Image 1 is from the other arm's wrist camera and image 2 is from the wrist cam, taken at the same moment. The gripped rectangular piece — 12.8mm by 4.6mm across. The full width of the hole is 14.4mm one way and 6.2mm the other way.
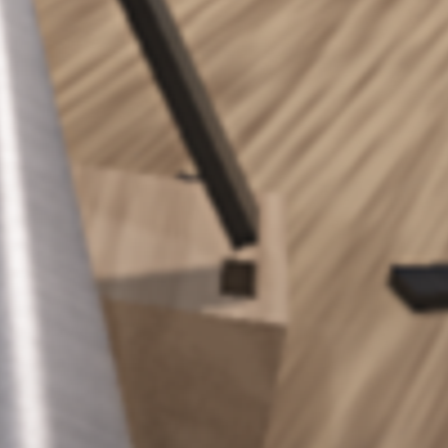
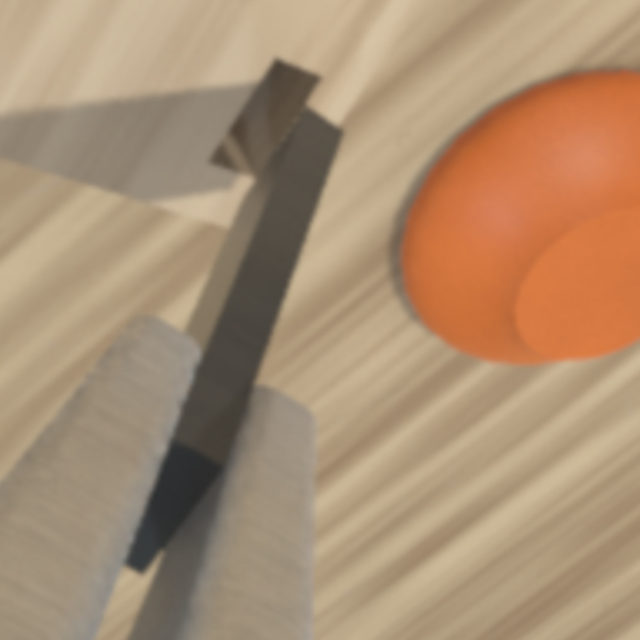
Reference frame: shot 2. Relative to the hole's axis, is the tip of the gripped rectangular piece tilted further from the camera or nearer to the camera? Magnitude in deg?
Further, 25 deg
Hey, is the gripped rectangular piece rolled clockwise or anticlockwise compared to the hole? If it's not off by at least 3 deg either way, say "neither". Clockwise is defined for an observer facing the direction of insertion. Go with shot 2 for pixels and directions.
neither
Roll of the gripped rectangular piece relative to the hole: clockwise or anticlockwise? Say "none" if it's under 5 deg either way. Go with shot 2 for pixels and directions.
none
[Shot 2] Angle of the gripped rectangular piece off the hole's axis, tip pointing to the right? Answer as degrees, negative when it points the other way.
19
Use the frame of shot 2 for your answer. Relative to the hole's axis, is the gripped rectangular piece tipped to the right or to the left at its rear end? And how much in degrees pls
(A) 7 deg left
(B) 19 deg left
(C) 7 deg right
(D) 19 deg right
B
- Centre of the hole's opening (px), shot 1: (239, 277)
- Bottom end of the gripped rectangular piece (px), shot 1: (247, 230)
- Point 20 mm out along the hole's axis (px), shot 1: (258, 167)
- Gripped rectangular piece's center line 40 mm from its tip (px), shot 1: (149, 17)
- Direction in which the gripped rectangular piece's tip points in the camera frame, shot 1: [0.41, 0.88, 0.22]
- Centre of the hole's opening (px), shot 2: (265, 120)
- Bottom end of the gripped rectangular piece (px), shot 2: (293, 164)
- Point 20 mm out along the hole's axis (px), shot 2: (326, 242)
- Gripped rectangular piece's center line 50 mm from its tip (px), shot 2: (191, 418)
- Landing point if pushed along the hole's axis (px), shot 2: (268, 114)
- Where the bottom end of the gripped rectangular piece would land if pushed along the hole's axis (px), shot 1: (239, 276)
